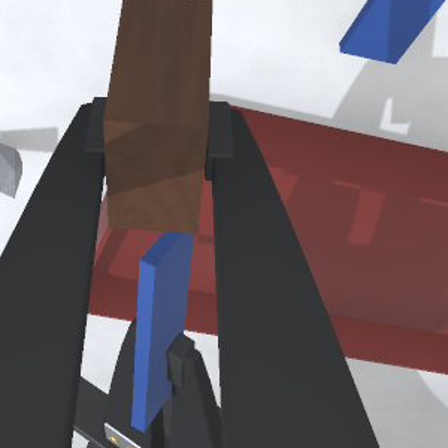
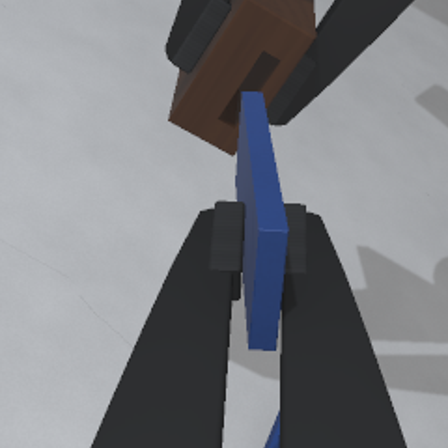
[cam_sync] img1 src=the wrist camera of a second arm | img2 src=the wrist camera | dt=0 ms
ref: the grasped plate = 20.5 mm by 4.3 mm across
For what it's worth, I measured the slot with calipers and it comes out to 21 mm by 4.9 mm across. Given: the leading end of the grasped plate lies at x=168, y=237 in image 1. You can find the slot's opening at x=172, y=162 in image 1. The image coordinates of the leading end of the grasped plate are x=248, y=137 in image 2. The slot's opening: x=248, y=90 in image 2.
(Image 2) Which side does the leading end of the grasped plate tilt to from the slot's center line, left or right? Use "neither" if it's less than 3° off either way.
left

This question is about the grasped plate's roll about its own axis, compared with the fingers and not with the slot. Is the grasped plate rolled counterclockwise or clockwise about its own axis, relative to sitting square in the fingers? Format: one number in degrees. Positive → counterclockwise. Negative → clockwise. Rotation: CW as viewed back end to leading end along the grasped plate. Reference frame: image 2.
-2

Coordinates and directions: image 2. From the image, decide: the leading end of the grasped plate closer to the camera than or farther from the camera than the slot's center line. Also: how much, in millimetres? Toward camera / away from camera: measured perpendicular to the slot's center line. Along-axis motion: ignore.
closer, 1.8 mm

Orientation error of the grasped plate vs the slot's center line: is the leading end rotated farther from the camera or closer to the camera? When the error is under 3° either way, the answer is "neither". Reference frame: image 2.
farther

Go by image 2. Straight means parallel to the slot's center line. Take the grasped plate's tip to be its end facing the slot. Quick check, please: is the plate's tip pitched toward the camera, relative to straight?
No

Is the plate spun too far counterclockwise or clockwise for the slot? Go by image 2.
Counterclockwise

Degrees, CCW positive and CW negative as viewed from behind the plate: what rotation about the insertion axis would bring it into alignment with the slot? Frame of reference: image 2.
-27°
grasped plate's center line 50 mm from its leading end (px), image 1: x=158, y=361
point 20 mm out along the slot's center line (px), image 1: x=170, y=215
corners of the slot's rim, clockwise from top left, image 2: x=263, y=50, x=280, y=60, x=234, y=128, x=217, y=119
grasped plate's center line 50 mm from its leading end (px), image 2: x=260, y=234
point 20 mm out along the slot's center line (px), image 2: x=245, y=129
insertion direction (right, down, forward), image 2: [0.06, -0.57, 0.82]
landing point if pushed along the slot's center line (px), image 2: x=252, y=84
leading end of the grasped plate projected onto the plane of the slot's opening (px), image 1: x=172, y=169

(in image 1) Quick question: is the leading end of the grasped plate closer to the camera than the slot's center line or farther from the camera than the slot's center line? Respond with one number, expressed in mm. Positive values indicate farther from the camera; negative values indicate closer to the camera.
-2.0

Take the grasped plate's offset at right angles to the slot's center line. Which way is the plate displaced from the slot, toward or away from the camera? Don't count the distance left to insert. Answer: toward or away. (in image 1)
toward

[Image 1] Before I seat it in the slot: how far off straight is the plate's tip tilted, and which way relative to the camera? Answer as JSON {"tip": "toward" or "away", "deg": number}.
{"tip": "away", "deg": 10}
